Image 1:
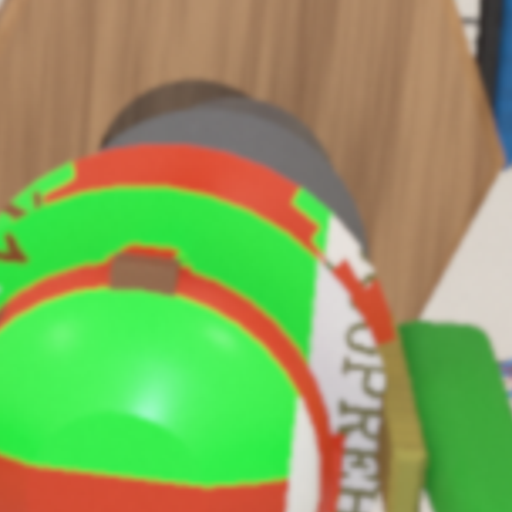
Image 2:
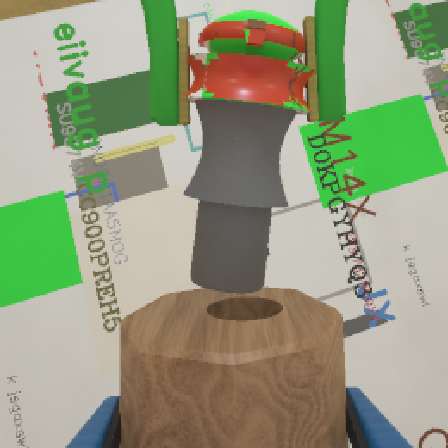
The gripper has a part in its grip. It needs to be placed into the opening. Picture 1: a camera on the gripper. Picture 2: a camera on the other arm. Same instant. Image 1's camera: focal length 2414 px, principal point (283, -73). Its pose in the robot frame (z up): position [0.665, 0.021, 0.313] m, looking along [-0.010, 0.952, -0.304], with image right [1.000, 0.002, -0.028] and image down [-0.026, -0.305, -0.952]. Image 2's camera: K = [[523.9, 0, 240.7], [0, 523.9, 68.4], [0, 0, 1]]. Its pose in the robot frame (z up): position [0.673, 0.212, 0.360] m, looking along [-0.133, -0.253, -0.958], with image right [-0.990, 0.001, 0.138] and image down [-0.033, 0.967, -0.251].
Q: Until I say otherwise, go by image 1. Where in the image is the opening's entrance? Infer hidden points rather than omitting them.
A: (193, 174)
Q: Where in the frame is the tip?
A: (239, 190)
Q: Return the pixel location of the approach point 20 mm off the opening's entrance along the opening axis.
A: (193, 241)
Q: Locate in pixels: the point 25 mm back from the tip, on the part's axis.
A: (204, 278)
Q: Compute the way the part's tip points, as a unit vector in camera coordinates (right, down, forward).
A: [0.10, -0.19, 0.98]
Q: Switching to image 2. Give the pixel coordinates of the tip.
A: (226, 282)
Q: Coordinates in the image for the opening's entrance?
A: (244, 308)
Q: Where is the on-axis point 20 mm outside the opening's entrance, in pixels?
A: (242, 225)
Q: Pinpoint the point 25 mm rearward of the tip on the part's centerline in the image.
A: (237, 181)
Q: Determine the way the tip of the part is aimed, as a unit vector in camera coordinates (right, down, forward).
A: [-0.11, 0.98, -0.15]
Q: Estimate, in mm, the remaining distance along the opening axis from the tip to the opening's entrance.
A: 6.3 mm
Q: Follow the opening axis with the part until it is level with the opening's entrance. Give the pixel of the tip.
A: (227, 309)
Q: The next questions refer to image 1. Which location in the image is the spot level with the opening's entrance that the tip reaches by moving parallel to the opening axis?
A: (238, 171)
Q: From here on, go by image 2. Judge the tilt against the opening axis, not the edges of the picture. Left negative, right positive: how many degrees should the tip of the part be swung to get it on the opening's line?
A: 8°
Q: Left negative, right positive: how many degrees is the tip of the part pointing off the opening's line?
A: -8°
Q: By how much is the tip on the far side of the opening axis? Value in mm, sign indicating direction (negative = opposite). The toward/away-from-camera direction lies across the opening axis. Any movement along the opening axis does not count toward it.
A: -0.7
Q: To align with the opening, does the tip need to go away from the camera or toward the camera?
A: away
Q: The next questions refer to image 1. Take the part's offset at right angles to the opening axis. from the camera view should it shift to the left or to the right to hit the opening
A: to the left
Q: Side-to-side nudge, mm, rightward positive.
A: -4.4 mm
